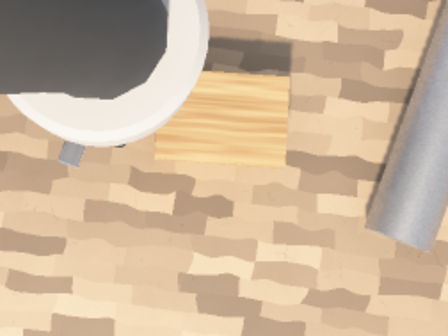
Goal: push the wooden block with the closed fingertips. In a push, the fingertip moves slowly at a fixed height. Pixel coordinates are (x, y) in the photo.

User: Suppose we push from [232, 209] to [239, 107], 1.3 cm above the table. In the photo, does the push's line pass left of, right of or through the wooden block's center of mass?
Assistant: Right of it

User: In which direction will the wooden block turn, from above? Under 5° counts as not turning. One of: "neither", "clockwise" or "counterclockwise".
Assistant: counterclockwise
